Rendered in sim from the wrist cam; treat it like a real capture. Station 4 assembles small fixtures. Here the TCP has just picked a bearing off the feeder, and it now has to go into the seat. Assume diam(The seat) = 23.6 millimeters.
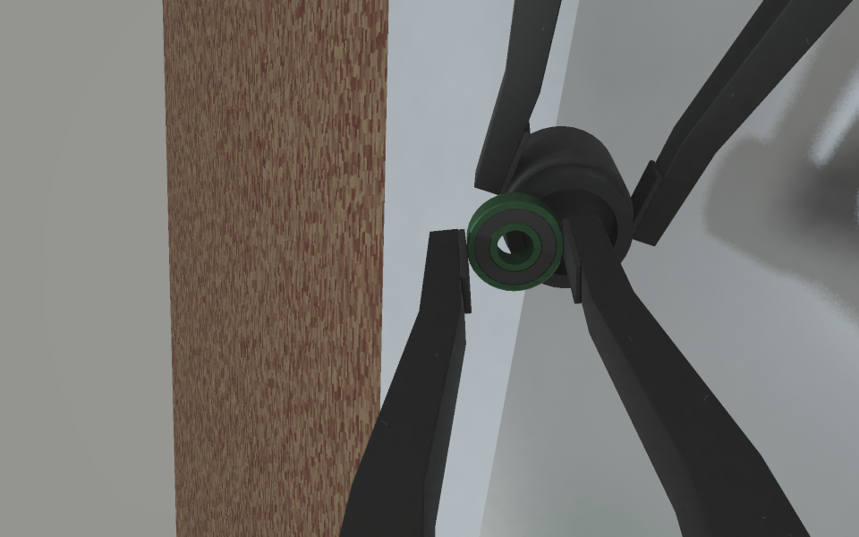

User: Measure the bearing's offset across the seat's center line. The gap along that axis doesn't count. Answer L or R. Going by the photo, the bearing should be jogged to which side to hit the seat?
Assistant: R
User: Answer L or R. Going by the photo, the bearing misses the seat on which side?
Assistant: L
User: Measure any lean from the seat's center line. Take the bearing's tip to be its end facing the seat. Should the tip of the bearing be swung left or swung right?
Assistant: It should be swung right.
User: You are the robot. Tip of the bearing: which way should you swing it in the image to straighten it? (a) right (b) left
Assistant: a
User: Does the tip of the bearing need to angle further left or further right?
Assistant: Further right
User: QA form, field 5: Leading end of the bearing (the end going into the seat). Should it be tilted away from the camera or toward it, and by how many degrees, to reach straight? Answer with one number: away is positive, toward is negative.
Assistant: -3°
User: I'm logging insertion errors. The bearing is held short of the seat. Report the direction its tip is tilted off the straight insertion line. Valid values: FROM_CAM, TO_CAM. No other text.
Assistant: FROM_CAM
